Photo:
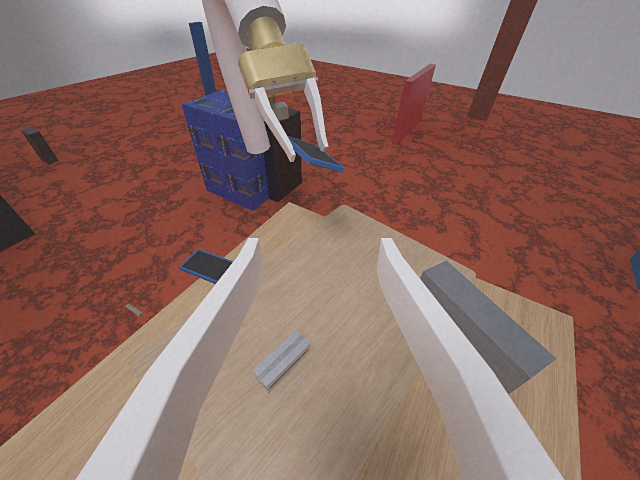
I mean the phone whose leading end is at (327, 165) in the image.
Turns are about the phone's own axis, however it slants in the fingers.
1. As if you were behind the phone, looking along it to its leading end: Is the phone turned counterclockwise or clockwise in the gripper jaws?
Counterclockwise
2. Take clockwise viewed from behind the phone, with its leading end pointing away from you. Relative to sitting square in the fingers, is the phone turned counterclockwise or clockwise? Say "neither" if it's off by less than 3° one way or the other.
Counterclockwise
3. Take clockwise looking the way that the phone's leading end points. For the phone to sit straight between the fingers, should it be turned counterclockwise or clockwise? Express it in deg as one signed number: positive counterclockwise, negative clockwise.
-28
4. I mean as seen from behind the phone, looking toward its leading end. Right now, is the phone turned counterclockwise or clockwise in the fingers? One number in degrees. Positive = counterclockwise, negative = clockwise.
+28
